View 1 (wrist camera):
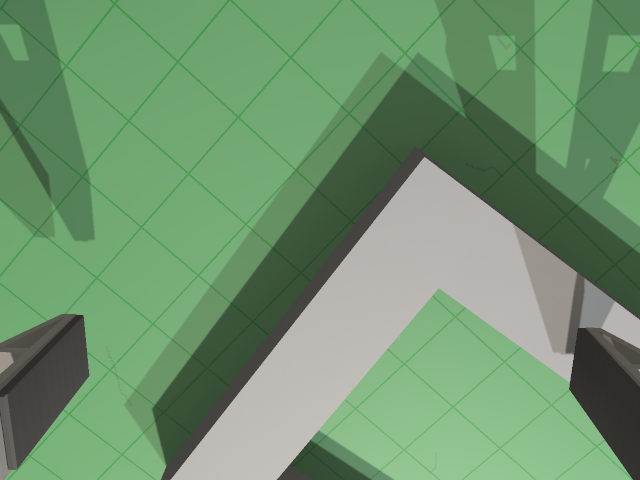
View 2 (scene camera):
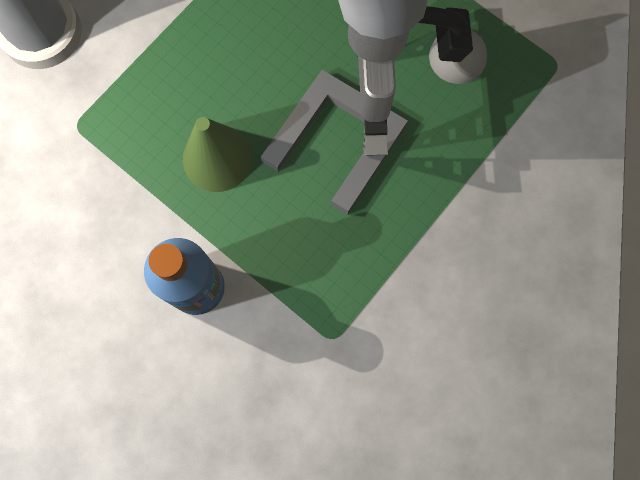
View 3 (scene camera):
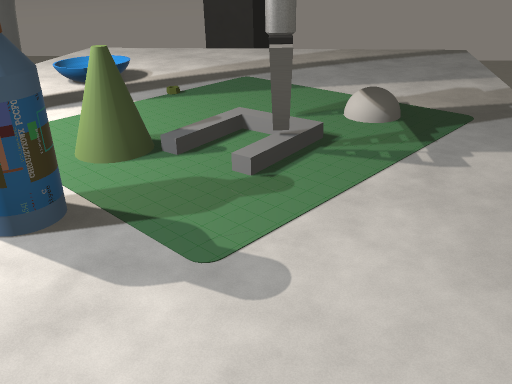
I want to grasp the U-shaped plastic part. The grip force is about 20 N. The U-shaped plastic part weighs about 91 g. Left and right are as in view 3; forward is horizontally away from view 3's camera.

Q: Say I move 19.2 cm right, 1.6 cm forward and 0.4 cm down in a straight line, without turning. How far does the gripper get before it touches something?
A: About 7.5 cm
